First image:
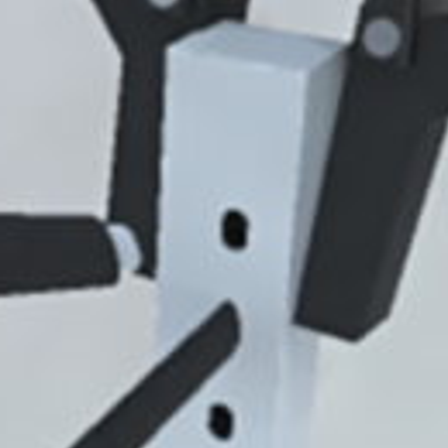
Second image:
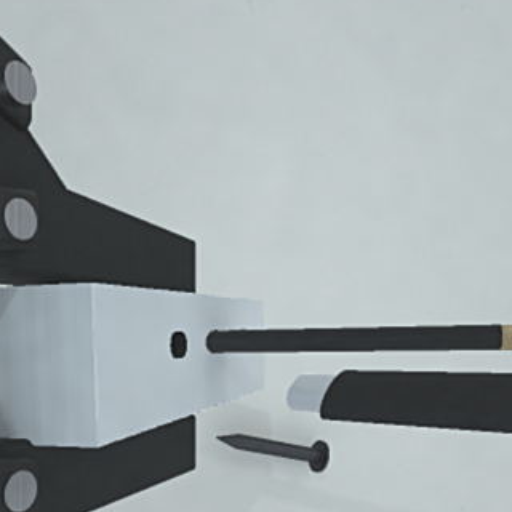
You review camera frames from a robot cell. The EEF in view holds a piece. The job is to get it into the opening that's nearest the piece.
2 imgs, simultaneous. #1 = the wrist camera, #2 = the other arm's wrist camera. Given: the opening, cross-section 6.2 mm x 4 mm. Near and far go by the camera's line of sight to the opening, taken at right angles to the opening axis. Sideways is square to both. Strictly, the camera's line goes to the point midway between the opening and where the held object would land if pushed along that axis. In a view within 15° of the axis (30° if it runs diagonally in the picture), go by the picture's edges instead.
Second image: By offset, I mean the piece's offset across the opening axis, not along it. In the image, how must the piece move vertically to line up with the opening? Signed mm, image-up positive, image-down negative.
+7 mm
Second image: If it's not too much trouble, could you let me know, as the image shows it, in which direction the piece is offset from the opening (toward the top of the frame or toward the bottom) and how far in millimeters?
Toward the bottom of the frame, 7 mm
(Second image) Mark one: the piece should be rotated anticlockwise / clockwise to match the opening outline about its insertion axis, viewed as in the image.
clockwise
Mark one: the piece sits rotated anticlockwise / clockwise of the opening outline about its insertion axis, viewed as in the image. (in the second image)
anticlockwise
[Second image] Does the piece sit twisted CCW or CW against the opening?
It sits twisted 34° CCW.
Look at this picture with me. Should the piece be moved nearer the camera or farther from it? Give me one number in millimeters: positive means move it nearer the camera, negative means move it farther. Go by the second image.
-3 mm
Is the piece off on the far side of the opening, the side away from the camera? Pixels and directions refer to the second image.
No
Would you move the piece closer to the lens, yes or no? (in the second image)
No
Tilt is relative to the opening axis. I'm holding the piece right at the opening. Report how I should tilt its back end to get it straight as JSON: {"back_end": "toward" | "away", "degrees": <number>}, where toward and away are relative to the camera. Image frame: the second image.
{"back_end": "away", "degrees": 21}
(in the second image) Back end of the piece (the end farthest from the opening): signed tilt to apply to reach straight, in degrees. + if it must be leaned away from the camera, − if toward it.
21°
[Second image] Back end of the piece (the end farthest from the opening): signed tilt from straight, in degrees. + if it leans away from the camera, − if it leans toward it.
-21°
